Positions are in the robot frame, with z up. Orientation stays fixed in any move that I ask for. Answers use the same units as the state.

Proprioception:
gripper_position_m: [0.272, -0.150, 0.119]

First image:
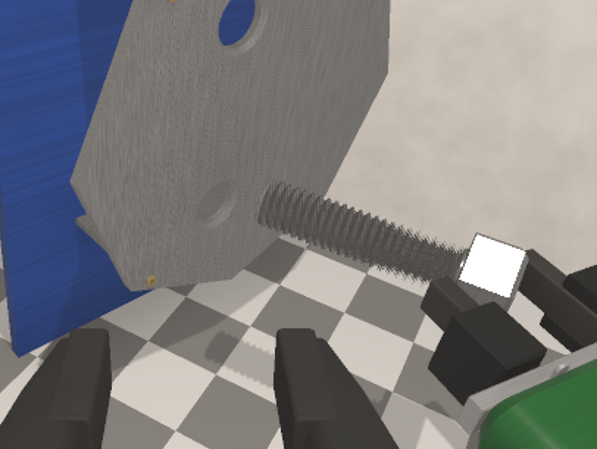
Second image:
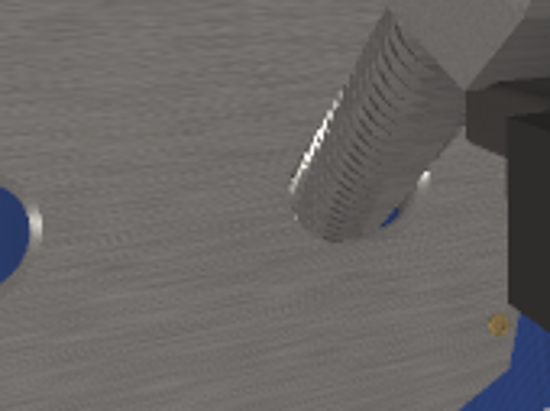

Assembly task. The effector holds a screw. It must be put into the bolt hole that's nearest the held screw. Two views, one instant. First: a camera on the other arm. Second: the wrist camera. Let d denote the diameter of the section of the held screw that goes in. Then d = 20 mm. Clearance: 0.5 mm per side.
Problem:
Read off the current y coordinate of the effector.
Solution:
-0.150 m
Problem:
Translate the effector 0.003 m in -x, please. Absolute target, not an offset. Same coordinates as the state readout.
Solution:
[0.269, -0.150, 0.119]
